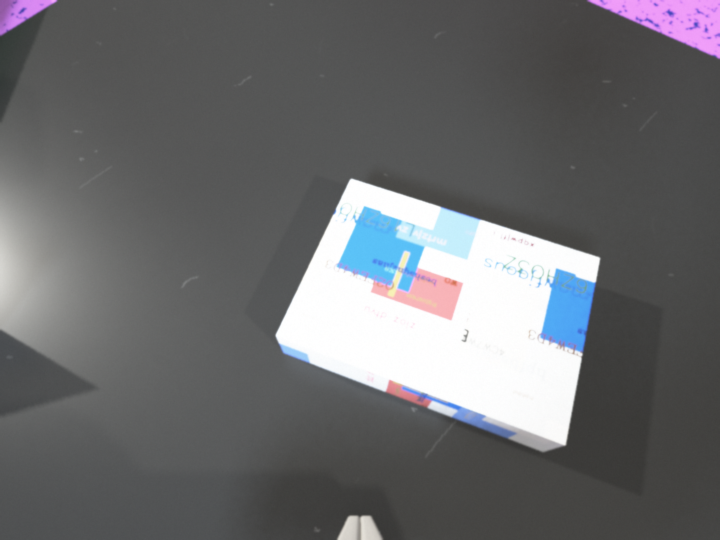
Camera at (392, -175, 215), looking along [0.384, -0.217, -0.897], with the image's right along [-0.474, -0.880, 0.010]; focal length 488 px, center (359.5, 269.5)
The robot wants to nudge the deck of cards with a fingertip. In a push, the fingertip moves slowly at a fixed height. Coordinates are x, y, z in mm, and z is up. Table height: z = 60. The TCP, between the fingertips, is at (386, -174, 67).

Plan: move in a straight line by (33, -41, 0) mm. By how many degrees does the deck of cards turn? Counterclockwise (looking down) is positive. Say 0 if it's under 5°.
0
